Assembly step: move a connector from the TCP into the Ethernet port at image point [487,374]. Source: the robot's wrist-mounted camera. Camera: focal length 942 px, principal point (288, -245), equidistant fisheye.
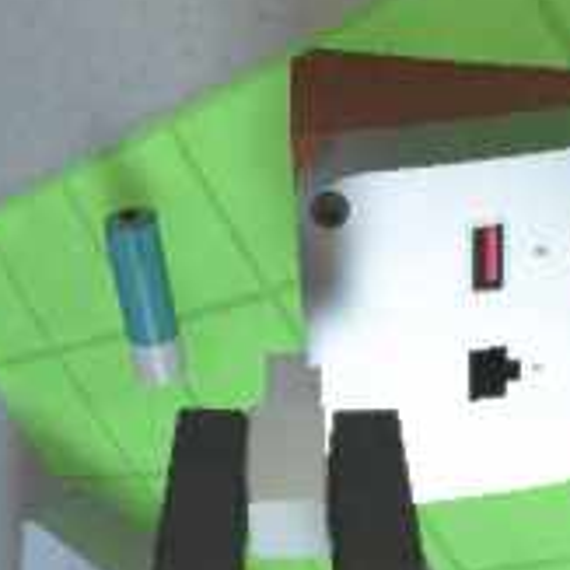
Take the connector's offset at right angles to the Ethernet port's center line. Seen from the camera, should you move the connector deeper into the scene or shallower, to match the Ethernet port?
Deeper
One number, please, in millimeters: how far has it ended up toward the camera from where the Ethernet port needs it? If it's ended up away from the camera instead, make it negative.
+6.4 mm
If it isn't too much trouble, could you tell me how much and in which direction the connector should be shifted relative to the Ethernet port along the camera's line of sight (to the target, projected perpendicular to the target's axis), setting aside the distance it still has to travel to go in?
6.4 mm away from the camera
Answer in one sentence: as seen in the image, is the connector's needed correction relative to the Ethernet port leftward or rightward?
Its needed correction is rightward.
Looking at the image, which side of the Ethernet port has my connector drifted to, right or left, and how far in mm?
Left, 32.3 mm
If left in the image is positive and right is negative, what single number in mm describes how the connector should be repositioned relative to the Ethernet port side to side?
-32.3 mm
